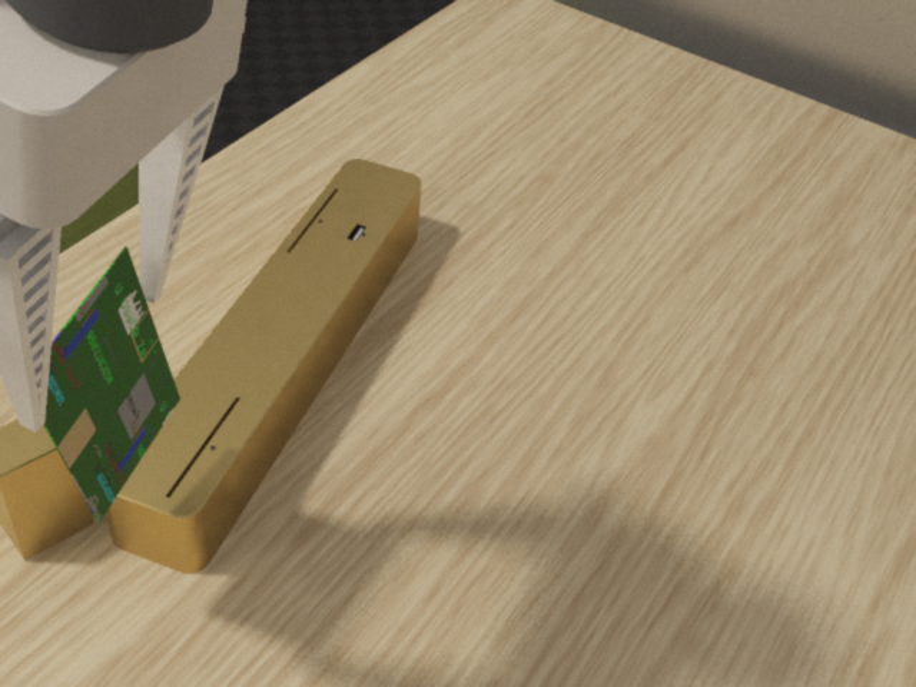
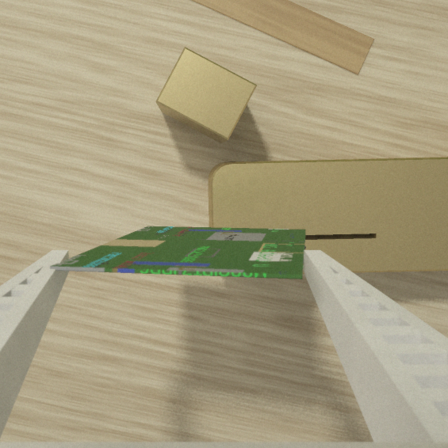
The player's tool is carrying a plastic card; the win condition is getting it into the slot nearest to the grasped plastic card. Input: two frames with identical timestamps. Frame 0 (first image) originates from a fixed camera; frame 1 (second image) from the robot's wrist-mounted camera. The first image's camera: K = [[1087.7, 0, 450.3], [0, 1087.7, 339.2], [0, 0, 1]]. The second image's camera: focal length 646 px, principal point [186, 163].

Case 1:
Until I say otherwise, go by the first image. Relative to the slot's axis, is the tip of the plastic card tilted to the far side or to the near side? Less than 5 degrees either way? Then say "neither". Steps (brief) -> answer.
Tip at [140, 458]
50 mm back along its center line: [106, 380]
If it were straight, that would be at [122, 359]
The difference has a component of 16.2 px to the near side
At about 2.22 px/mm, that's 16.2 / 2.22 = 7.3 mm
Its rear end leans asin(7.3 / 50) = 8° that way, so its tip points to the far side
Answer: Far side
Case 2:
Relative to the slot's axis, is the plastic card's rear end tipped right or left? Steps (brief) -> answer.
Tip at [140, 458]
50 mm back along its center line: [106, 380]
If it were straight, that would be at [122, 359]
The difference has a component of 18.7 px left
At about 3.27 px/mm, that's 18.7 / 3.27 = 5.7 mm
Its rear end leans asin(5.7 / 50) = 7° that way, so its tip points right
Answer: Left
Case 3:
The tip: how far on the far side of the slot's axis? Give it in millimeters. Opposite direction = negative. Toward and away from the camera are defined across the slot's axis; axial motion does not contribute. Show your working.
The first image: tip at [140, 458], slot at [204, 445]
The second image: tip at [225, 228], slot at [302, 237]
Let g be the gap along the axis, d the offset away from the first image's camera, and s the offset to the right in the first image
s ≈ -23.2 mm
In the first image it looks -1.6 mm out along the axis: 0.65 g + 0.76 d + 0.03 s = -1.6
In the second image it looks 12.6 mm across the axis (down is positive): -0.96 d + 0.3 s = 12.6
Solving: g = 22.4 mm, d = -20.4 mm
Answer: -20.4
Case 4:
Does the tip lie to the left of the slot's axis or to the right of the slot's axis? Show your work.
Tip at [140, 458], slot at [204, 445]
Gap along the axis ≈ 22.6 mm
Pushed straight in, it lands at [147, 497]
Its miss has a component of 63.6 px left
Scale that way ≈ 2.74 px/mm
Offset = 63.6 / 2.74 = 23.2 mm
Answer: Left
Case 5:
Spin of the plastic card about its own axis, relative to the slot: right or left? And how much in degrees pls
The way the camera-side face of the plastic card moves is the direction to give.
Left, 1 degree
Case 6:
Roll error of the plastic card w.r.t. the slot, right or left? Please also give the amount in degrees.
Left, 1 degree
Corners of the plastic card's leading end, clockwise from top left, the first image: [176, 401], [178, 402], [102, 519], [99, 518]
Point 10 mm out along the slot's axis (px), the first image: [202, 428]
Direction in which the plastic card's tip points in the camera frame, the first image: [-0.01, 0.58, 0.81]
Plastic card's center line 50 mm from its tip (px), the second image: [200, 249]
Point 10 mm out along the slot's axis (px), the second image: [307, 240]
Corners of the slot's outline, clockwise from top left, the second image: [230, 236], [374, 233], [374, 238], [231, 241]
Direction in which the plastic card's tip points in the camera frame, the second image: [0.19, -0.01, 0.98]
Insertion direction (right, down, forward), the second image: [0.00, -0.01, 1.00]
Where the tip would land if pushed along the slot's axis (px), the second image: [221, 222]
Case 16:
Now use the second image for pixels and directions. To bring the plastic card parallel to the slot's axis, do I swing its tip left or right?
Left
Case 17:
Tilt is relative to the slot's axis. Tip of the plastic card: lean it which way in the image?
Left
